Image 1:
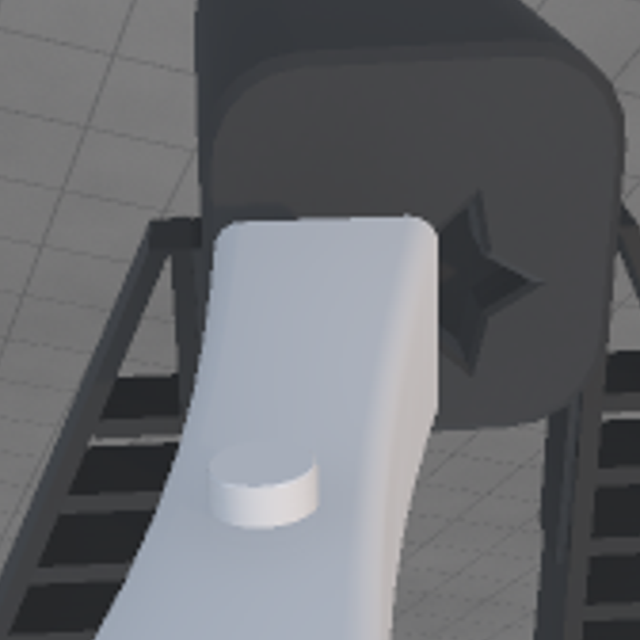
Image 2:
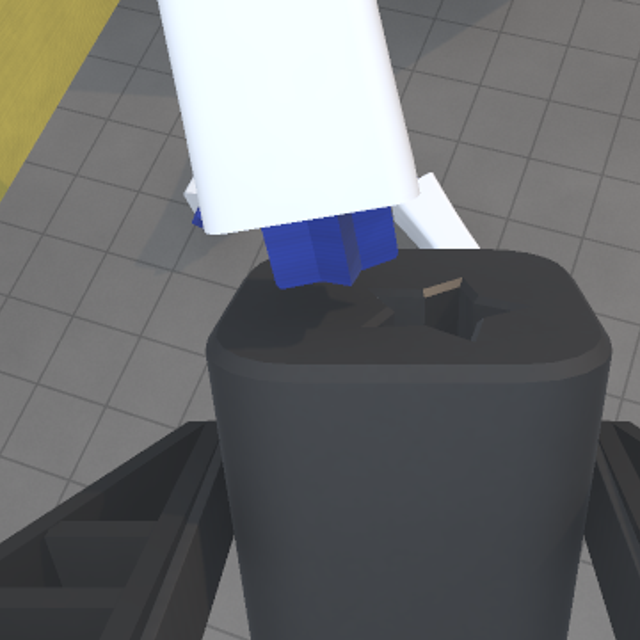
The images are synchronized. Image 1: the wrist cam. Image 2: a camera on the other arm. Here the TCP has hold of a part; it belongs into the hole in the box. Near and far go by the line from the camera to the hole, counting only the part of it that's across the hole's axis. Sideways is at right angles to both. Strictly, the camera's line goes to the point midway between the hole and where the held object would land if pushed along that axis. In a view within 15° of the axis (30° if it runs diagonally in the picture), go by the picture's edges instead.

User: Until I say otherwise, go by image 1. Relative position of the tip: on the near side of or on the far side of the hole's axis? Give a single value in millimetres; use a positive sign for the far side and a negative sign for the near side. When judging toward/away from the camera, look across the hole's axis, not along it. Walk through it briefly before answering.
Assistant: Image 1: tip at (335, 296), hole at (444, 287)
Image 2: tip at (334, 268), hole at (439, 306)
Let g be the gap along the axis, d the offset away from image 1's camera, and s the offset to the right in image 1
s ≈ -7.2 mm
In image 1 it looks -2.7 mm out along the axis: 0.34 g + 0.94 d + 0.09 s = -2.7
In image 2 it looks 2.7 mm out along the axis: 0.94 g - 0.33 d + 0.13 s = 2.7
Solving: g = 2.8 mm, d = -3.2 mm
Answer: -3.2
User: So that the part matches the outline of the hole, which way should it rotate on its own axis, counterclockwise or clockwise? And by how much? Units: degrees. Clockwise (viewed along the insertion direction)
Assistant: clockwise, 2°
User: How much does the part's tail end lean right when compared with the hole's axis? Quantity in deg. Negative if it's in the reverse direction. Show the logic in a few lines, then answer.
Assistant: Tip at (335, 296)
30 mm back along its center line: (292, 502)
If it were straight, that would be at (384, 486)
The difference has a component of 91.1 px left
At about 19.63 px/mm, that's 91.1 / 19.63 = 4.6 mm
Its tail end leans asin(4.6 / 30) = 9° that way, so its tip points right
Answer: -9
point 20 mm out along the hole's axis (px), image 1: (494, 396)
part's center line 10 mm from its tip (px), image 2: (303, 125)
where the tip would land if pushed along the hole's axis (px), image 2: (336, 303)
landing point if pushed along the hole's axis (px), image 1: (331, 283)
